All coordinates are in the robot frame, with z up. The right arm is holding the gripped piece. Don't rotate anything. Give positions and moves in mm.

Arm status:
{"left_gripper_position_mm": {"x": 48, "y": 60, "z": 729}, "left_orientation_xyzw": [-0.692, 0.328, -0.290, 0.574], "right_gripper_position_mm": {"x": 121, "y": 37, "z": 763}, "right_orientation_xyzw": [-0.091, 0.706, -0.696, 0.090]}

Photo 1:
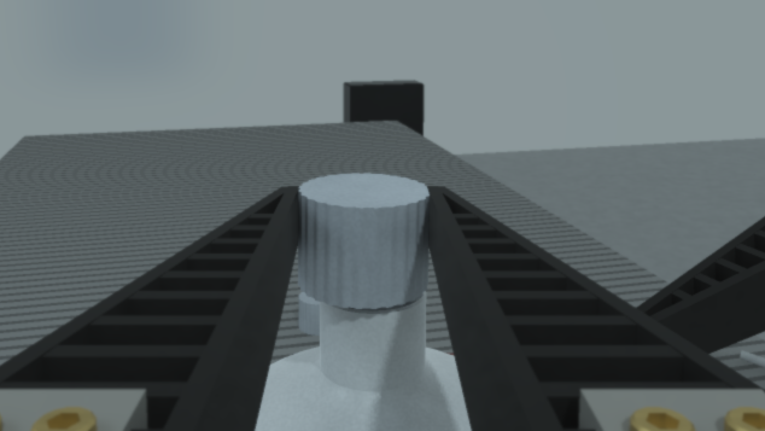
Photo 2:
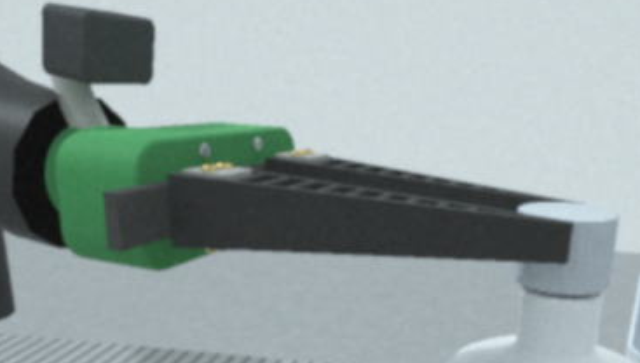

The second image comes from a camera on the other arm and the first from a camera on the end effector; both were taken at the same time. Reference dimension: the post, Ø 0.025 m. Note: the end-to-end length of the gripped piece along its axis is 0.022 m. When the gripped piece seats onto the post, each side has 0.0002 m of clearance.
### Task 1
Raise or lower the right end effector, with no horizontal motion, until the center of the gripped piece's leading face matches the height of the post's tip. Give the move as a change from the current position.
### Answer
{"x": 0, "y": 0, "z": -2}
